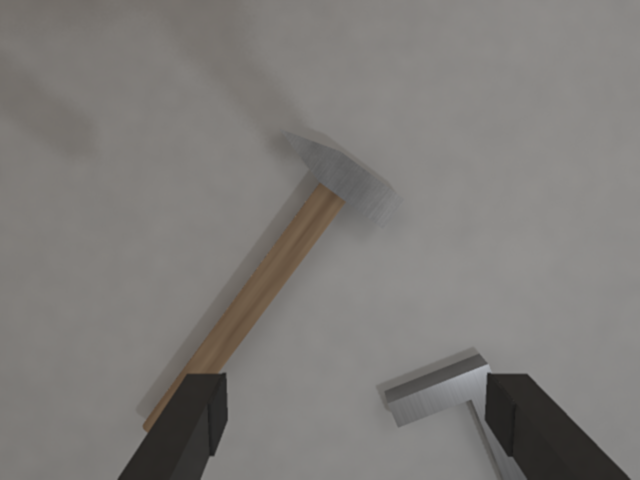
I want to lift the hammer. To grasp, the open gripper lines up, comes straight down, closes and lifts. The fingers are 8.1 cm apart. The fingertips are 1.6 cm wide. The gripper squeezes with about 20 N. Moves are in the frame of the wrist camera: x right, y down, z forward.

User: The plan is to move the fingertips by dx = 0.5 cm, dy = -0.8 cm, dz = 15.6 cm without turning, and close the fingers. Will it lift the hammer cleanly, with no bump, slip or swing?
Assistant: No.

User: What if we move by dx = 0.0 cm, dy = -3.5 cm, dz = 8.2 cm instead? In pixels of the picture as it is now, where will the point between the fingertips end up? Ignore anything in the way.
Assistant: (343, 269)

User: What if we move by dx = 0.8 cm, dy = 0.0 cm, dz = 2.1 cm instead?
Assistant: (374, 377)
